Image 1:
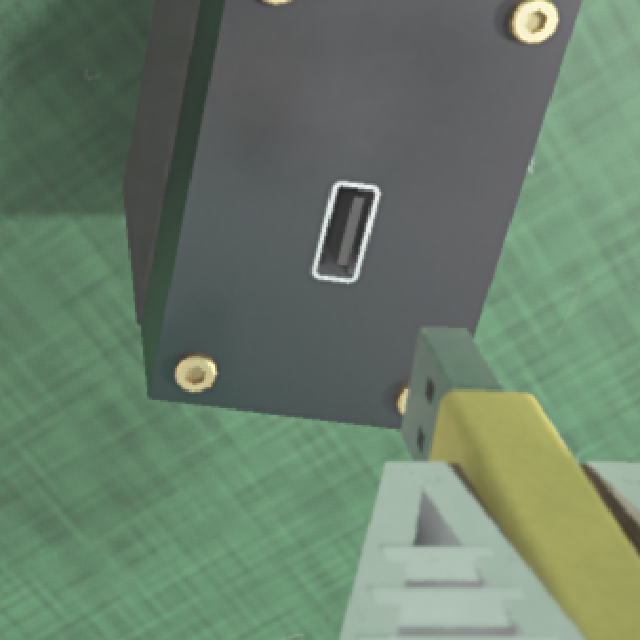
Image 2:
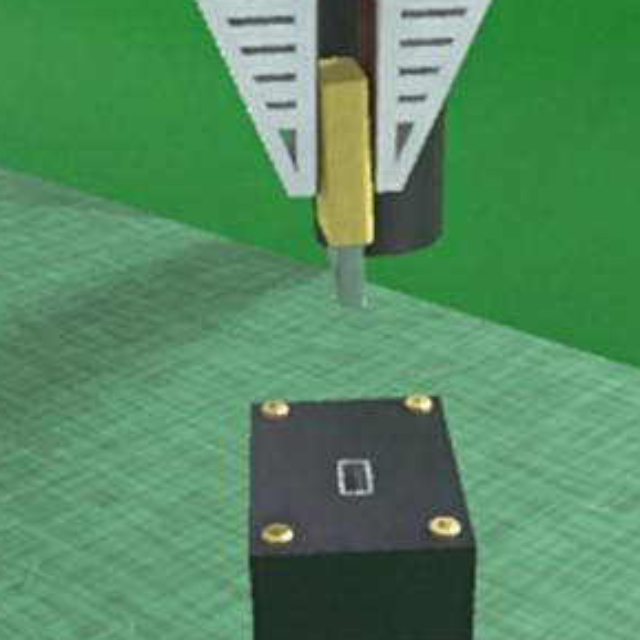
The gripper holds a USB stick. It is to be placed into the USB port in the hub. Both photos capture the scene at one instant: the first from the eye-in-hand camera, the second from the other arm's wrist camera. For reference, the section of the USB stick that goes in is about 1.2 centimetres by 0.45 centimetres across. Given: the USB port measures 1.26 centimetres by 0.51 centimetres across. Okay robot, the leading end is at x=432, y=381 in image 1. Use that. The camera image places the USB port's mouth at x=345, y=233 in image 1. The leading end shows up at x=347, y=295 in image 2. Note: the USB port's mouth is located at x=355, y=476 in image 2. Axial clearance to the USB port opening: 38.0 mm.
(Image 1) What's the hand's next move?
Tilt the USB stick's tail end 2° right and 2° up in the image, pivoting on its leading end. Twist it 7° clockwise, as seen from its tail end. Move the USB stick 0.8 mm right. Then guide it straight in.
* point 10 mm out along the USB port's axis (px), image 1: x=365, y=263
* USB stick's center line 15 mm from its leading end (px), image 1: x=484, y=482
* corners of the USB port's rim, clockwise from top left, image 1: x=337, y=184, x=376, y=190, x=352, y=279, x=315, y=274
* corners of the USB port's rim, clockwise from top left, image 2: x=340, y=462, x=365, y=461, x=369, y=491, x=343, y=492
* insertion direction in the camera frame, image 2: [0.03, 0.82, 0.58]
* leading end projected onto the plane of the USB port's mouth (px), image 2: x=350, y=477
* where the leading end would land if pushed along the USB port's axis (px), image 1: x=339, y=232
